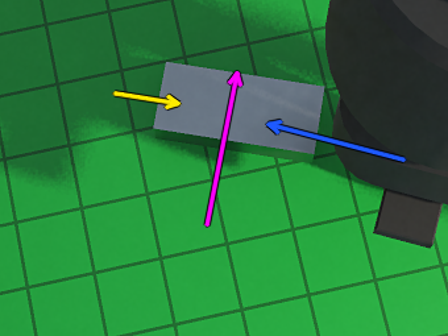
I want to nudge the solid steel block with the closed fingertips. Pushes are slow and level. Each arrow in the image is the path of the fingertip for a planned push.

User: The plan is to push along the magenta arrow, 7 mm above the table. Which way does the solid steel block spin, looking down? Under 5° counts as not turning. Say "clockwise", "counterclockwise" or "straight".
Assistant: clockwise
